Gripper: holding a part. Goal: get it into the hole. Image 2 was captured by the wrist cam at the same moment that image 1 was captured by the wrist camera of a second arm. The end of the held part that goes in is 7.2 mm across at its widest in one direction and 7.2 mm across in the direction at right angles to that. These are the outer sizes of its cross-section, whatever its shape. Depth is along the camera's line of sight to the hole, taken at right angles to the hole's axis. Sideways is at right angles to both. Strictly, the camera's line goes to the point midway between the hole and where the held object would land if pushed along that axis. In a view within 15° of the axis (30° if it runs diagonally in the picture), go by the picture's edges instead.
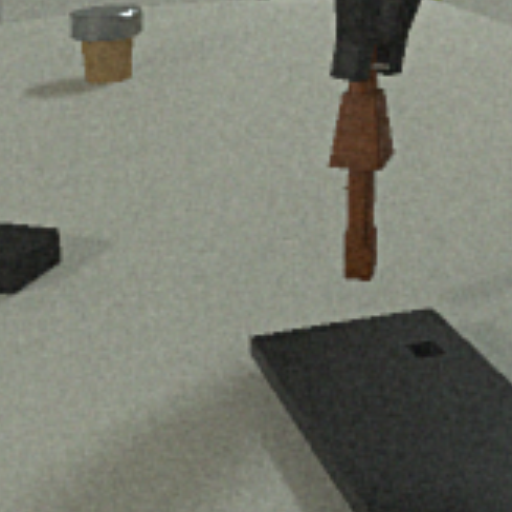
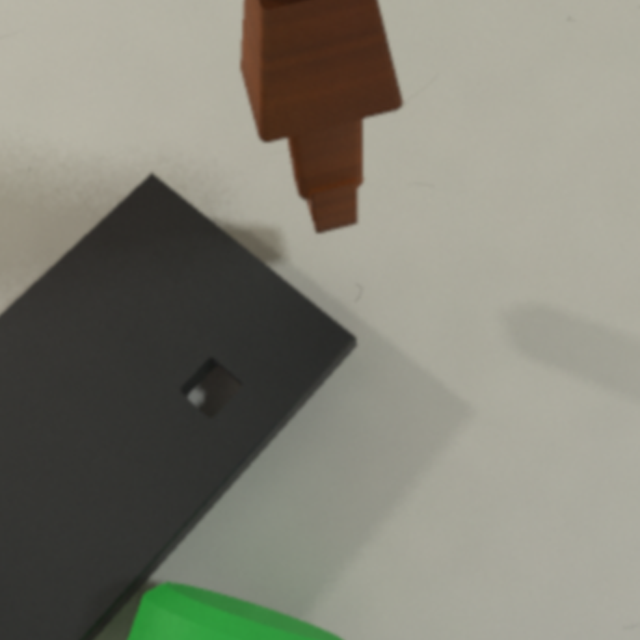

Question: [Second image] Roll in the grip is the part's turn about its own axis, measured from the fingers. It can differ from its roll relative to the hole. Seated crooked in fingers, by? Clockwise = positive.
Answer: -14°
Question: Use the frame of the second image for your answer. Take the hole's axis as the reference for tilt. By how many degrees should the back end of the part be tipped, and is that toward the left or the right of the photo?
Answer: 2°, toward the left.
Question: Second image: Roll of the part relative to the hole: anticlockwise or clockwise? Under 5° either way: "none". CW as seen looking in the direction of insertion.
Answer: clockwise
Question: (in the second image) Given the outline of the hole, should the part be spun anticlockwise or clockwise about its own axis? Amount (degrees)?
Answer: anticlockwise, 34°
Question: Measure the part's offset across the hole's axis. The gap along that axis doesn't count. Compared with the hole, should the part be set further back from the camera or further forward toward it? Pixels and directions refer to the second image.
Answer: Further forward
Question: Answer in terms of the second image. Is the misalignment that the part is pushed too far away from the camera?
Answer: Yes
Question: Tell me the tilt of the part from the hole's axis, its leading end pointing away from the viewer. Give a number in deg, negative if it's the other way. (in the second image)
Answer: -1
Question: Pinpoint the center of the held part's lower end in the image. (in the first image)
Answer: (360, 275)
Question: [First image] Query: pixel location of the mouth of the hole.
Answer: (425, 349)
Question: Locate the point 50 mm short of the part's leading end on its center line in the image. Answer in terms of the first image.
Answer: (363, 87)
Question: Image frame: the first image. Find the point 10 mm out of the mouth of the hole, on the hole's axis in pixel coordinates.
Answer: (427, 311)
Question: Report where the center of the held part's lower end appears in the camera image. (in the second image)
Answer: (332, 211)
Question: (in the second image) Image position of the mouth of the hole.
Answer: (211, 387)
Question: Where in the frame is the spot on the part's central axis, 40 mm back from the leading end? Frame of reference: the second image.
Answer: (314, 32)
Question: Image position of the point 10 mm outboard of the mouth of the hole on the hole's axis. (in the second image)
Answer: (195, 369)
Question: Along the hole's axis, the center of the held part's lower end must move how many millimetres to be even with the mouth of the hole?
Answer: 6 mm
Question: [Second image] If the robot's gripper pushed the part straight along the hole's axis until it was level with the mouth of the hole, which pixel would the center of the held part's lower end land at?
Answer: (334, 228)
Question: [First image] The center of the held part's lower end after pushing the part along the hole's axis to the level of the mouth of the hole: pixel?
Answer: (359, 295)
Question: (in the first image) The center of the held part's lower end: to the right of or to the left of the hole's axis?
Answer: left
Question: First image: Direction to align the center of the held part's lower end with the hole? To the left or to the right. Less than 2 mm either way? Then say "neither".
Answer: right
